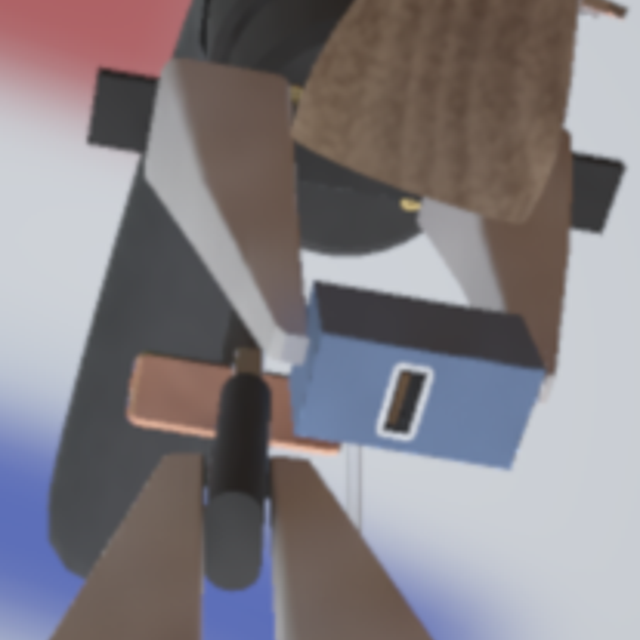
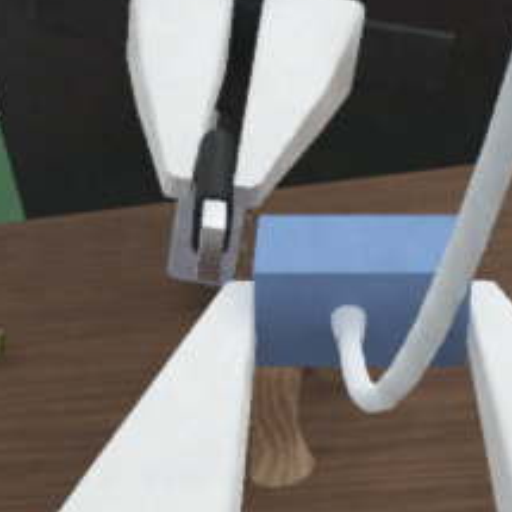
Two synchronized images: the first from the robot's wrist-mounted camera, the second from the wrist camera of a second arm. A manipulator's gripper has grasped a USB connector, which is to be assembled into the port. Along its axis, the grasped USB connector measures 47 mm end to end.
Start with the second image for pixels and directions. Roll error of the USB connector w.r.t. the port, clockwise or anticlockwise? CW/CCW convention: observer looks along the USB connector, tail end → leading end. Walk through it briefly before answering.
Across its leading end, its midline runs from (199, 253) to (222, 256)
Matched to the port, that would run from (199, 255) to (222, 254)
So it's rolled about 9° anticlockwise
=> Anticlockwise

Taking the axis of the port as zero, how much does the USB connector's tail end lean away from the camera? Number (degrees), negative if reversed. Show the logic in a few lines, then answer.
Leading end at (210, 254)
30 mm back along its center line: (213, 190)
If it were straight, that would be at (223, 184)
The difference has a component of 6.2 px further from the camera
At about 4.07 px/mm, that's 6.2 / 4.07 = 1.5 mm
Its tail end leans asin(1.5 / 30) = 3° that way, so its leading end points nearer to the camera
=> 3

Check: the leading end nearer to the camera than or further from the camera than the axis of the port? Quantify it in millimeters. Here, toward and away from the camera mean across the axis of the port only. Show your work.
Leading end at (210, 254), port at (346, 260)
Gap along the axis ≈ 3.4 mm
Pushed straight in, it lands at (208, 263)
Its miss has a component of 14.4 px further from the camera
Scale that way ≈ 4.48 px/mm
Offset = 14.4 / 4.48 = 3.2 mm
=> Further, 3.2 mm

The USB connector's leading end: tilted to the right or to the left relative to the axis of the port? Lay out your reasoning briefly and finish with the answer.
Leading end at (210, 254)
30 mm back along its center line: (213, 190)
If it were straight, that would be at (223, 184)
The difference has a component of 9.8 px to the left
At about 4.59 px/mm, that's 9.8 / 4.59 = 2.1 mm
Its tail end leans asin(2.1 / 30) = 4° that way, so its leading end points to the right
=> Right

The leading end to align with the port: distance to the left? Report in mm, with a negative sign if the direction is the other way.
-26.1

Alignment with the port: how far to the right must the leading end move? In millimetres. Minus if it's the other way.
26.1

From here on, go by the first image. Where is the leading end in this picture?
(248, 381)

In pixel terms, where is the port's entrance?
(404, 402)

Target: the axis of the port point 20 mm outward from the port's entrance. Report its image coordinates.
(421, 469)

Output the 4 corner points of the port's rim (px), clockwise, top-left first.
(400, 367), (428, 372), (409, 435), (381, 431)

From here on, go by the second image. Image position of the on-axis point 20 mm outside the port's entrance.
(344, 210)

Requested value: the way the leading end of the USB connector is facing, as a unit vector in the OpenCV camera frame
[0.08, 0.48, -0.87]

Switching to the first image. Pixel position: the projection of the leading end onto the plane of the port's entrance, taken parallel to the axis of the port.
(248, 371)
